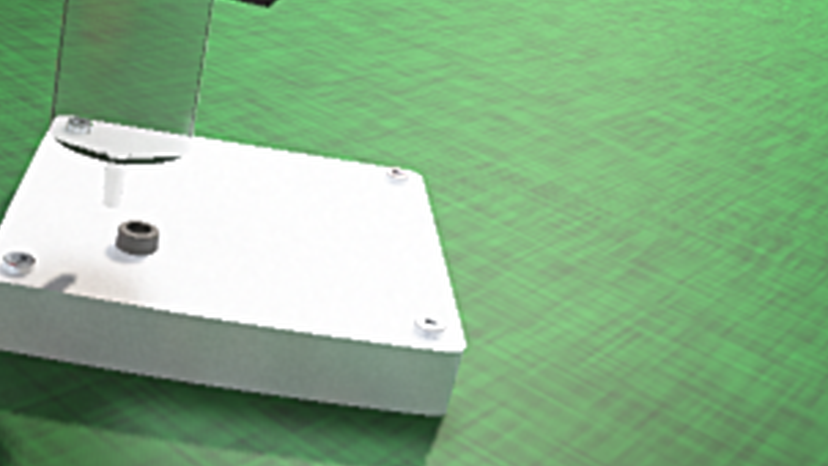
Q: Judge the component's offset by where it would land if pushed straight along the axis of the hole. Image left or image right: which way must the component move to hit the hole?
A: Image right
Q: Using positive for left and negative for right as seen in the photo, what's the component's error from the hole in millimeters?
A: +5.0 mm
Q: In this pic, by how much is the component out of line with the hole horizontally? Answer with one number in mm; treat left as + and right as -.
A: +5.0 mm
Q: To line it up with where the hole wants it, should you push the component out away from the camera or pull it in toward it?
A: Push out
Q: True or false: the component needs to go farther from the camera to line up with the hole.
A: True
